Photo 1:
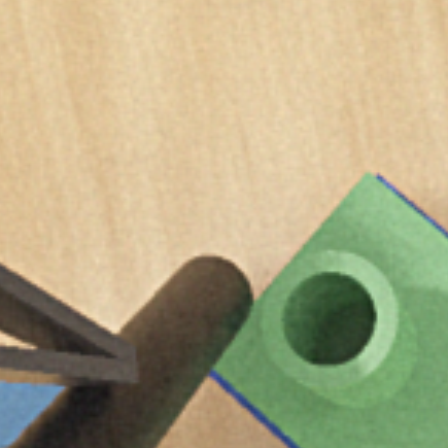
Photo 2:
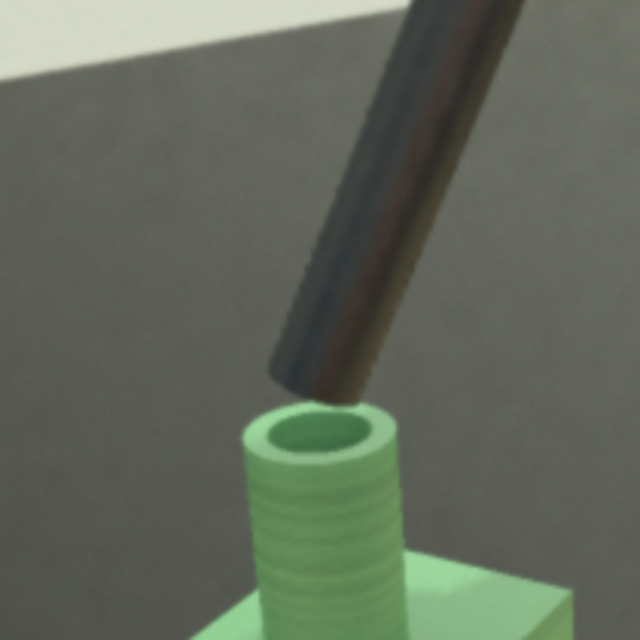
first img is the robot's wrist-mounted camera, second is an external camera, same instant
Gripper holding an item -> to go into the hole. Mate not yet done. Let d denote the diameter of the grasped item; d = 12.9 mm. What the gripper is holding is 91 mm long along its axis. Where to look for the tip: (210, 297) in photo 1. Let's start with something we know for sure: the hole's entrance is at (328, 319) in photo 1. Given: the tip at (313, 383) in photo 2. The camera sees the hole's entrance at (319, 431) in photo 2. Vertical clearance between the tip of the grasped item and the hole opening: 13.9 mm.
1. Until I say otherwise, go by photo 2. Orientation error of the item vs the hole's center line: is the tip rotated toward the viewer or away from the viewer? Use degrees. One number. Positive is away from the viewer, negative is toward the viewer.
-1
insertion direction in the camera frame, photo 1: [0.26, -0.01, 0.97]
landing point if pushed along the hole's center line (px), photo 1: (230, 310)
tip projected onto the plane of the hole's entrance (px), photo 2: (321, 480)
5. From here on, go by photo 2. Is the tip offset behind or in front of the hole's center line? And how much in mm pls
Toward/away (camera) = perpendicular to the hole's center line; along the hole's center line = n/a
in front, 16 mm
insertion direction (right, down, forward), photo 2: [0.04, 0.91, 0.40]
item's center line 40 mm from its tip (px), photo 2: (428, 98)
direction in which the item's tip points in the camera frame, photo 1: [0.26, -0.42, 0.87]
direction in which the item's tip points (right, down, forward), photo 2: [-0.38, 0.87, 0.32]
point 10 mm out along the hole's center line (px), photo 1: (319, 309)
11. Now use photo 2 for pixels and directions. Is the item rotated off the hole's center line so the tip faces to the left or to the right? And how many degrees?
left, 25°
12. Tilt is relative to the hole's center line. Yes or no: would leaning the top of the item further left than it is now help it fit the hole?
yes
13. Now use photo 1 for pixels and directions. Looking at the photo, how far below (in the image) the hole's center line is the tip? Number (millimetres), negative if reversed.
-2
